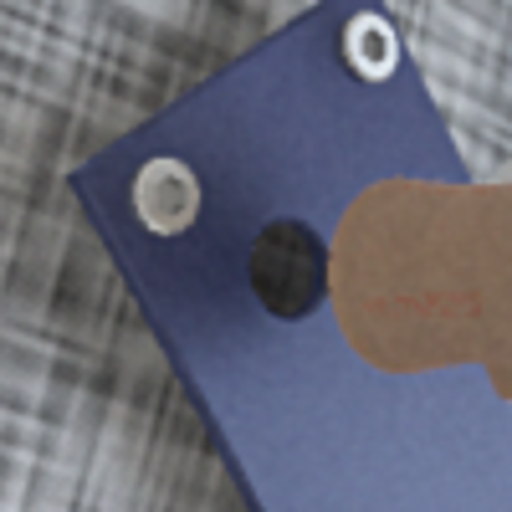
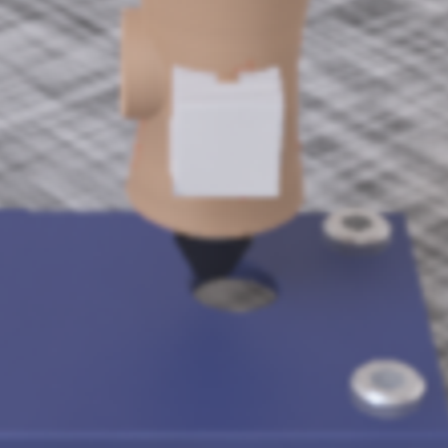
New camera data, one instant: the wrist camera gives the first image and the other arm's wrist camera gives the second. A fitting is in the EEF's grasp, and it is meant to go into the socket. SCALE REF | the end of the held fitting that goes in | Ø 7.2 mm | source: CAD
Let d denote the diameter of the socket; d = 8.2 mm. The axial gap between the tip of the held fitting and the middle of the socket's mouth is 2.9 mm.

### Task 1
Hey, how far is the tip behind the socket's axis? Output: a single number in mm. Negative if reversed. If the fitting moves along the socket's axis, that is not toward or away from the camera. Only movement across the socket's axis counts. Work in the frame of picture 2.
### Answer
-2.4

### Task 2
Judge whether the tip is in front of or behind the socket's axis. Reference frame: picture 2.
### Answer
In front

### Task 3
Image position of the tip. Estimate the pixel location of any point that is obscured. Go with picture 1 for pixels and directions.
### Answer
(340, 278)

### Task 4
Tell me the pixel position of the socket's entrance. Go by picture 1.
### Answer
(290, 269)

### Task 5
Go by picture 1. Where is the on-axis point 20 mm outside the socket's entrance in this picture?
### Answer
(445, 262)

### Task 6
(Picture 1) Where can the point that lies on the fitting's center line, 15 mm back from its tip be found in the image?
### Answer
(458, 274)

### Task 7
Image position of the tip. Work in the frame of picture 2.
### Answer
(211, 270)

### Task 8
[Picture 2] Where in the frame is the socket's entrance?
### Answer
(235, 284)

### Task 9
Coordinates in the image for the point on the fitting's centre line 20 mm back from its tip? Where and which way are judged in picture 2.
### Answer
(221, 72)

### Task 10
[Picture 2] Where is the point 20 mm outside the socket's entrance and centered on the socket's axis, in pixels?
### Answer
(246, 91)

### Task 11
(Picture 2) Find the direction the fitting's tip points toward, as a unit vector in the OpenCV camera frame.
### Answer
[-0.05, 0.79, 0.61]

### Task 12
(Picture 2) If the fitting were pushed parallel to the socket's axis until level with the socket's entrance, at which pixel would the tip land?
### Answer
(210, 297)

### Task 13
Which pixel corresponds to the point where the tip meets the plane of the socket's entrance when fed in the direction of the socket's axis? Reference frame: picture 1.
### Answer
(320, 279)

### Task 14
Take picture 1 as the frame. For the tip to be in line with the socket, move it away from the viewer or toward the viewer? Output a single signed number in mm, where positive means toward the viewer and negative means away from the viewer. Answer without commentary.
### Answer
3.1

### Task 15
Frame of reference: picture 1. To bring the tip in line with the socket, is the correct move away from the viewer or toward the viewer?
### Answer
Toward
